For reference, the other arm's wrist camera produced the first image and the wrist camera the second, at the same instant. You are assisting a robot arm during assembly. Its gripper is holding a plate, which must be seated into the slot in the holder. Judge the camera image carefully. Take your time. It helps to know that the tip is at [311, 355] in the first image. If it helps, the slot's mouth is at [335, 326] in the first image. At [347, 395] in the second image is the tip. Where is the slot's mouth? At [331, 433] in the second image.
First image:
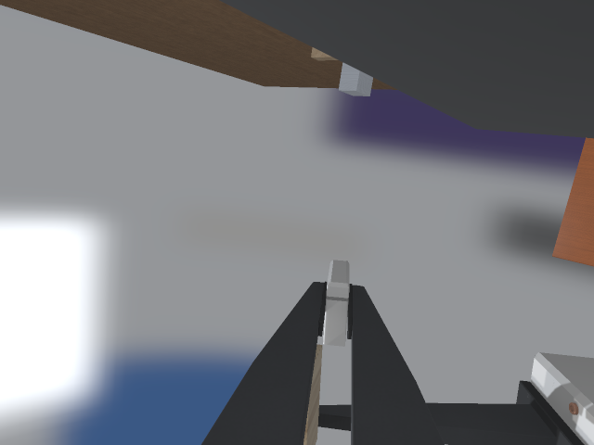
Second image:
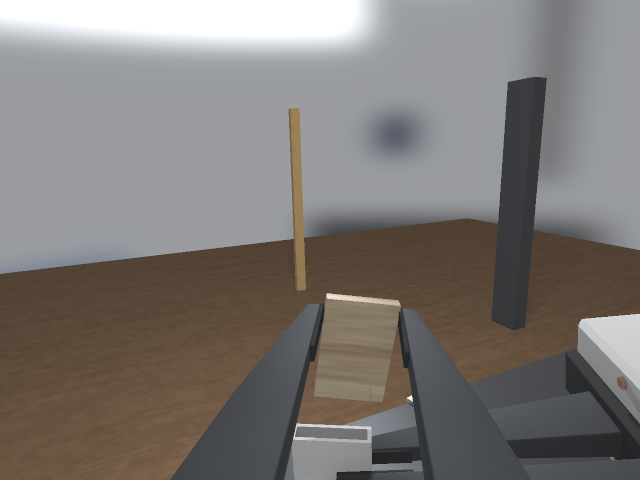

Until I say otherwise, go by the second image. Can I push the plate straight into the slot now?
Not yet. Swing the plate's rear end 9° left, pivoting on its tip. Roll it 6° clockwise, as seen from its rear end. Shift the plate 7.6 mm left and 8.8 mm closer to the camera. Then slide it straight in.

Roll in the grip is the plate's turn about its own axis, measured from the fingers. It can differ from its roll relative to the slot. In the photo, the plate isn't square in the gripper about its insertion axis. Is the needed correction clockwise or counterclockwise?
Clockwise

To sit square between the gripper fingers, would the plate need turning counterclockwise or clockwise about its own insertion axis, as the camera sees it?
Clockwise
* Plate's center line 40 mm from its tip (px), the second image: [361, 313]
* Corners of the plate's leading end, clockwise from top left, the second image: [314, 388], [380, 394], [382, 402], [314, 396]
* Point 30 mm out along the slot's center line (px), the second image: [328, 371]
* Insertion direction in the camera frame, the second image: [0.05, 0.95, 0.30]
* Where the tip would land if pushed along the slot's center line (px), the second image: [348, 417]
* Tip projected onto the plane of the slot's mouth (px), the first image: [313, 331]
